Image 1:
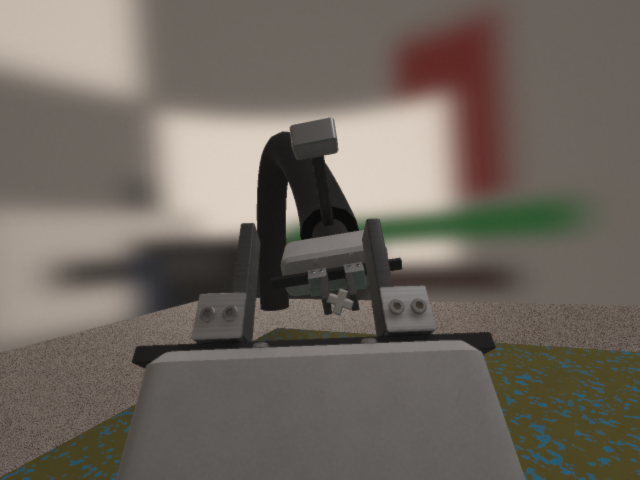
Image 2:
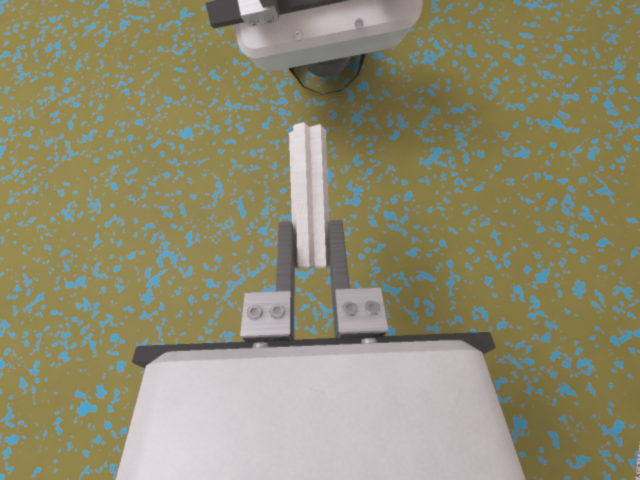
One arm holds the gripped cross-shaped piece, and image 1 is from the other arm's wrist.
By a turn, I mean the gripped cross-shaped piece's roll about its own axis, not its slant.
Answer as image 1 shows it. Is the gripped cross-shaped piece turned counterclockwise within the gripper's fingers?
No
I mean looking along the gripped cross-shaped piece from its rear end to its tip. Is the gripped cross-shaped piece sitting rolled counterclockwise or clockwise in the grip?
Counterclockwise
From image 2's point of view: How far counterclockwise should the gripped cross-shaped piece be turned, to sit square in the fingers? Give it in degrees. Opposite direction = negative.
-27
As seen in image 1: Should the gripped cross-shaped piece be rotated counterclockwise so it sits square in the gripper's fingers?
Yes
